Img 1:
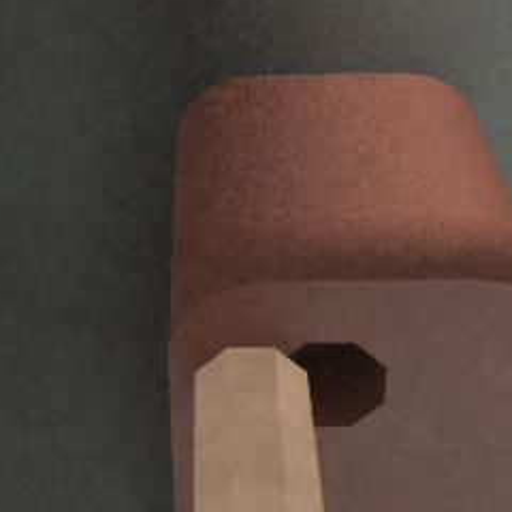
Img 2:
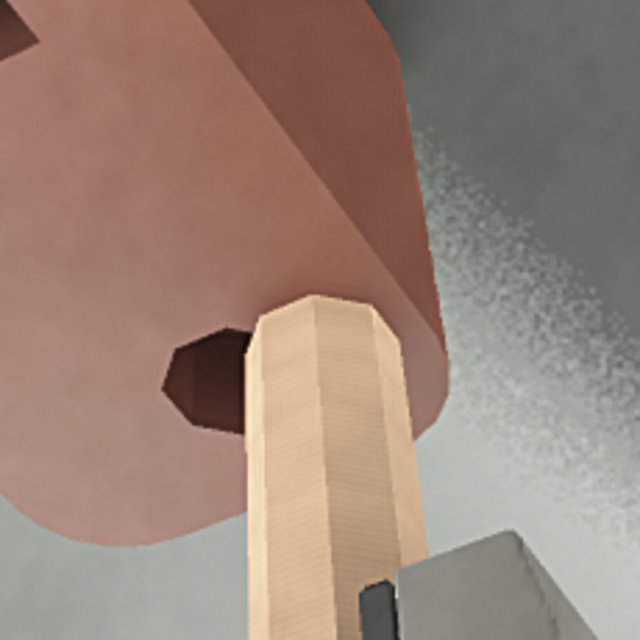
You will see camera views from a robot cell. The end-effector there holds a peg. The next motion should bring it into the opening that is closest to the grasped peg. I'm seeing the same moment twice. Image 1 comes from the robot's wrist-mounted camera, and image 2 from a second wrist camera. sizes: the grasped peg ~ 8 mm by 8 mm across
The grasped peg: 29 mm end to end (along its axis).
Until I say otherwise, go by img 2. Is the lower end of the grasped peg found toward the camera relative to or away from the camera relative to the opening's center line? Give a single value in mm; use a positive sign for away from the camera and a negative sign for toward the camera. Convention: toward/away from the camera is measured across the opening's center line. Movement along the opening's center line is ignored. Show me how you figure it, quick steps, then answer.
Img 2: tip at (322, 349), opening at (237, 383)
Img 1: tip at (250, 390), opening at (328, 385)
Let g be the gap along the axis, d the offset away from img 2's camera, and s the offset to the right in img 2
s ≈ 4.9 mm
In img 2 it looks -1.7 mm out along the axis: 0.79 g + 0.61 d - 0.02 s = -1.7
In img 1 it looks -0.2 mm out along the axis: 0.76 g - 0.52 d - 0.39 s = -0.2
Solving: g = 0.2 mm, d = -2.9 mm
Answer: -2.9
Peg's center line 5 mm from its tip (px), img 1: (254, 452)
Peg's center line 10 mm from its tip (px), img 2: (335, 533)
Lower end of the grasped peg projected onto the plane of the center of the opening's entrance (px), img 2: (321, 345)
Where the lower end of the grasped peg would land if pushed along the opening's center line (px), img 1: (250, 387)

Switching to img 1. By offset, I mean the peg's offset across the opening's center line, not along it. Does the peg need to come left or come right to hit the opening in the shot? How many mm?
Right, 5.6 mm

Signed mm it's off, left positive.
5.6 mm
